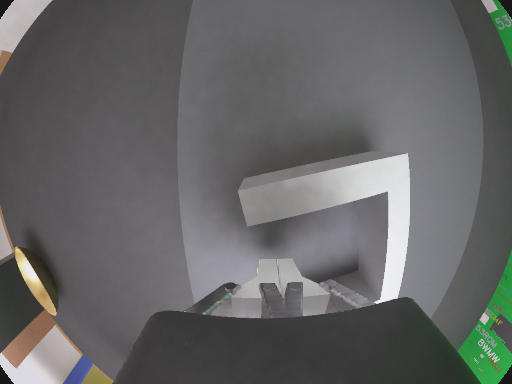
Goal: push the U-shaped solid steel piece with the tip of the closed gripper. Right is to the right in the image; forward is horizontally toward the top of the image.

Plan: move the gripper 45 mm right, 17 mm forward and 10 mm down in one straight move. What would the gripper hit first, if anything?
The U-shaped solid steel piece
